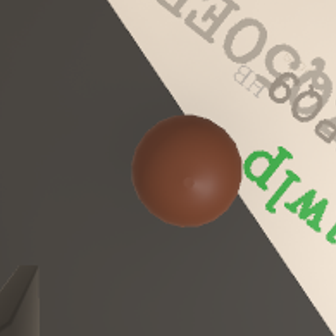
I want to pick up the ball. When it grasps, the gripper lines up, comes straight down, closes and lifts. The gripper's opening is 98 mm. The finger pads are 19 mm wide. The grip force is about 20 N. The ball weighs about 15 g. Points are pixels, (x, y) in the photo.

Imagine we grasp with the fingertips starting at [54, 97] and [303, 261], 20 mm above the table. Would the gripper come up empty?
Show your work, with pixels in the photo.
Way in: clear.
The fingers overlap it by 16 mm from their tips.
Width at the pads: 35 mm
Once gripped, the pads press on it about 10° from head-on.
Weight: about 15 g
Center of mass: [186, 169], 4 mm horizontally from the middle of where it's gripped
The pads can hold that.
Answer: No
